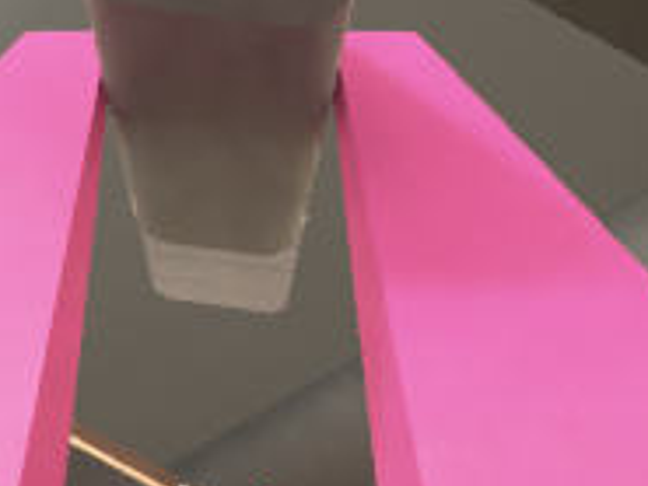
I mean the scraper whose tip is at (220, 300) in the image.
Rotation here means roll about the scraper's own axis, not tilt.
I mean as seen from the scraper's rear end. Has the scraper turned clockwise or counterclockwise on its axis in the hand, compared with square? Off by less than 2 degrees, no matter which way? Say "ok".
Clockwise

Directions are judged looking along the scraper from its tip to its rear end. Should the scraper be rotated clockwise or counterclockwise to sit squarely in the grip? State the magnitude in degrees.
7.6 degrees clockwise

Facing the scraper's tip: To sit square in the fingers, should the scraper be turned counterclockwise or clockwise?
Clockwise

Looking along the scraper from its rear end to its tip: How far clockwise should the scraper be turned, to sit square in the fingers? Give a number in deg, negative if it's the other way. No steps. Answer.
-7.6
